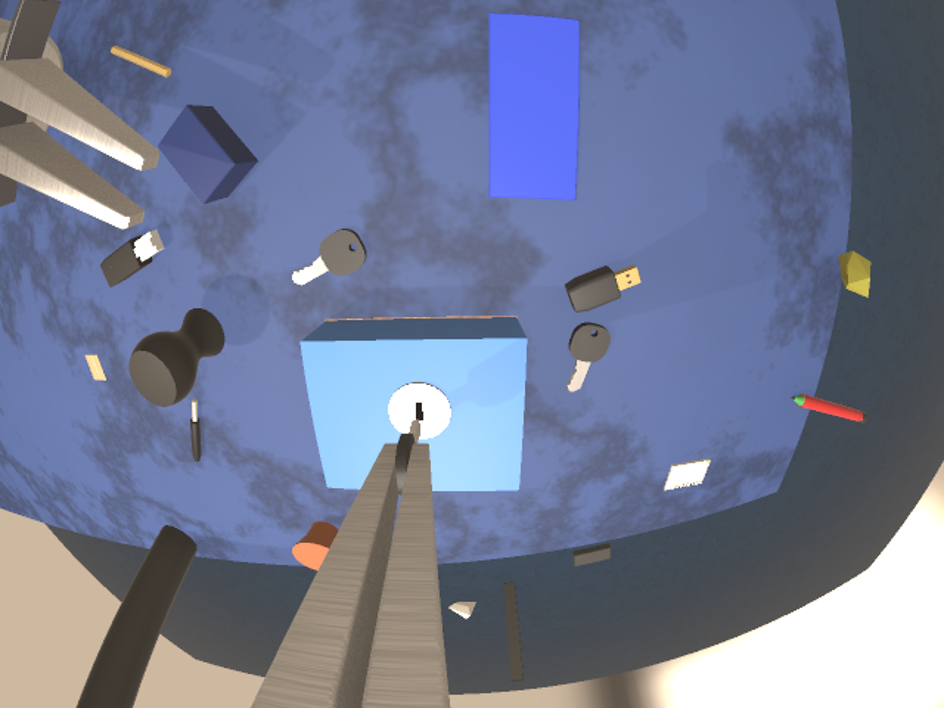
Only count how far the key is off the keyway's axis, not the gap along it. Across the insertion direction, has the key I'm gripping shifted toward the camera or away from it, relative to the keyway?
It has shifted away from the camera.
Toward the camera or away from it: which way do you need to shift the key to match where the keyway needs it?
Toward
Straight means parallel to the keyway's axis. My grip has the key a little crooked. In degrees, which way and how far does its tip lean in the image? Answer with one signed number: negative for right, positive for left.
-2°
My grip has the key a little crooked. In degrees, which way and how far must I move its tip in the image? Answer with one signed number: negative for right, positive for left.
2°
